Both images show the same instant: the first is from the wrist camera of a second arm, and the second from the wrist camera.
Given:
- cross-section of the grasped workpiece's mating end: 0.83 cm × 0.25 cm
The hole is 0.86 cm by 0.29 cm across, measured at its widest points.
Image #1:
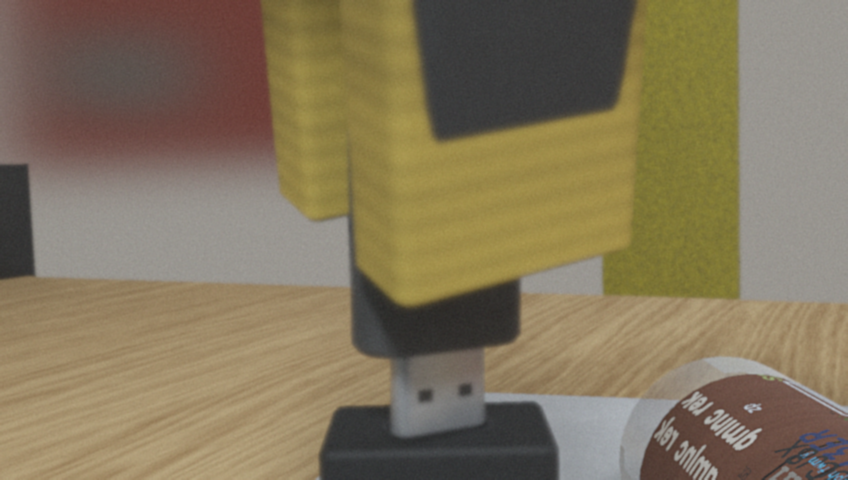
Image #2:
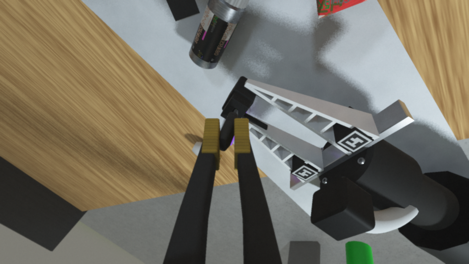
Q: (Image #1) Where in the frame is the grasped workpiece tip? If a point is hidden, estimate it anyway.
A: (438, 428)
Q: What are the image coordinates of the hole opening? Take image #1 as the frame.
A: (437, 424)
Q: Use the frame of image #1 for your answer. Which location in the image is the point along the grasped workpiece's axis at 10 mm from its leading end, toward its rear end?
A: (437, 308)
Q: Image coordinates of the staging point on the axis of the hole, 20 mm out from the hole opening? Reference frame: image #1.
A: (431, 185)
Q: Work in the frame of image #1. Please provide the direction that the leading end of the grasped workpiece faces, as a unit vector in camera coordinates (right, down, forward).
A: [0.01, 0.99, 0.11]
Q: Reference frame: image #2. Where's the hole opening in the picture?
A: (233, 112)
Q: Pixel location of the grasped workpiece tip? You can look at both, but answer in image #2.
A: (236, 114)
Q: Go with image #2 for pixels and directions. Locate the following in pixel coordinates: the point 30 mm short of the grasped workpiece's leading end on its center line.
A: (222, 144)
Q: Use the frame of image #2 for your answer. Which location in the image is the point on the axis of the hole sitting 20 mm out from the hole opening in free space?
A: (224, 131)
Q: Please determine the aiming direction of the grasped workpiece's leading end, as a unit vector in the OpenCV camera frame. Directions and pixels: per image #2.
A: [0.26, -0.64, 0.72]
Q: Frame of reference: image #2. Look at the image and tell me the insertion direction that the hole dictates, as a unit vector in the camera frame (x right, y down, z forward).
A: [0.27, -0.65, 0.71]
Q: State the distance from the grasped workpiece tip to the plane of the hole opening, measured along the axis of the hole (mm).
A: 0 mm
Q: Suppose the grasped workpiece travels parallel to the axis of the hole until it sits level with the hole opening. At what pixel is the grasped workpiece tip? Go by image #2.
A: (236, 113)
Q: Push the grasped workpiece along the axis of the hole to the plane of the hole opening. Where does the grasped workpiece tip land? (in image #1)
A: (438, 431)
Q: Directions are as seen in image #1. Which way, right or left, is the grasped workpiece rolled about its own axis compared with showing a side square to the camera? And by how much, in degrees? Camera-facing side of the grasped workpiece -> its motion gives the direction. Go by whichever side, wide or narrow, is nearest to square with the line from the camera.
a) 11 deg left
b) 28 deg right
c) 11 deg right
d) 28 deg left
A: b
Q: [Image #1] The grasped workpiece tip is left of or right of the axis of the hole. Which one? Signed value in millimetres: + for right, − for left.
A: 0
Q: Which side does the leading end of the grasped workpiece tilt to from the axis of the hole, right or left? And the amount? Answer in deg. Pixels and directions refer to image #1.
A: left, 1 deg
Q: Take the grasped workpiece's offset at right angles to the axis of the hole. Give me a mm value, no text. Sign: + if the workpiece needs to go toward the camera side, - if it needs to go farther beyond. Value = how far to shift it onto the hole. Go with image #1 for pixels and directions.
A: -2
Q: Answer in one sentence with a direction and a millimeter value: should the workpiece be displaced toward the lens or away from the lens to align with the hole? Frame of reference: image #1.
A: It should be displaced 2 mm away from the lens.
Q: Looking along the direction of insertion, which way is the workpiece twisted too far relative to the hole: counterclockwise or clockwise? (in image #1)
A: counterclockwise
